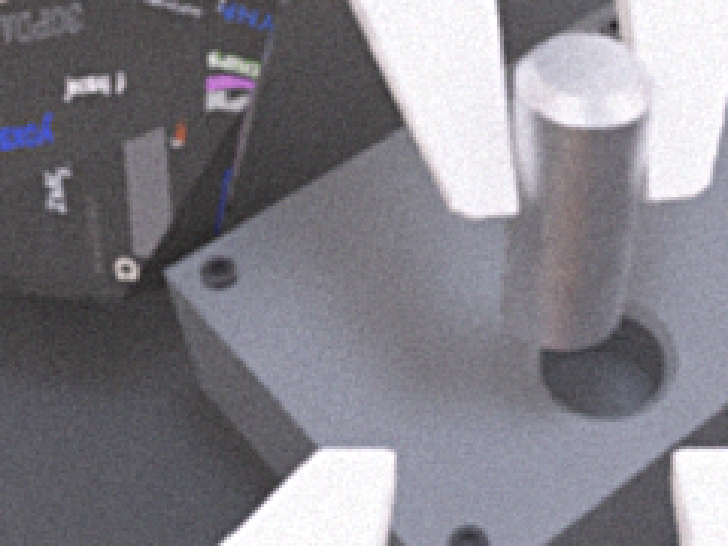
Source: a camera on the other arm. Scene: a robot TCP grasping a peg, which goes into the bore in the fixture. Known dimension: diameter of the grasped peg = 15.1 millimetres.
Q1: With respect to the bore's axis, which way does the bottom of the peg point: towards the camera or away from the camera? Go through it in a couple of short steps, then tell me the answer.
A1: Bottom at (559,315)
30 mm back along its center line: (580,128)
If it were straight, that would be at (566,153)
The difference has a component of 28.0 px away from the camera
At about 6.91 px/mm, that's 28.0 / 6.91 = 4.1 mm
Its upper end leans asin(4.1 / 30) = 8° that way, so its bottom points towards the camera
Answer: towards
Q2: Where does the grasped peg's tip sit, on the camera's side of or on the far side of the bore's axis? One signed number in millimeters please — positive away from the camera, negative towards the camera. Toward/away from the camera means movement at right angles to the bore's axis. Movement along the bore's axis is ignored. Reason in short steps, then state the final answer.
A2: Bottom at (559,315), bore at (603,356)
Gap along the axis ≈ 11.0 mm
Pushed straight in, it lands at (557,364)
Its miss has a component of 10.5 px towards the camera
Scale that way ≈ 6.33 px/mm
Offset = 10.5 / 6.33 = 1.7 mm
Answer: -1.7
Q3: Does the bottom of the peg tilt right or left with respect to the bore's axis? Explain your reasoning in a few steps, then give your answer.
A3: Bottom at (559,315)
30 mm back along its center line: (580,128)
If it were straight, that would be at (566,153)
The difference has a component of 11.7 px right
At about 9.24 px/mm, that's 11.7 / 9.24 = 1.3 mm
Its upper end leans asin(1.3 / 30) = 2° that way, so its bottom points left
Answer: left
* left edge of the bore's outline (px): (538,352)
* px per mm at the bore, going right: 7.6
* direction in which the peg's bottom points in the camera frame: [-0.06, 0.66, 0.75]
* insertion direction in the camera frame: [-0.01, 0.55, 0.83]
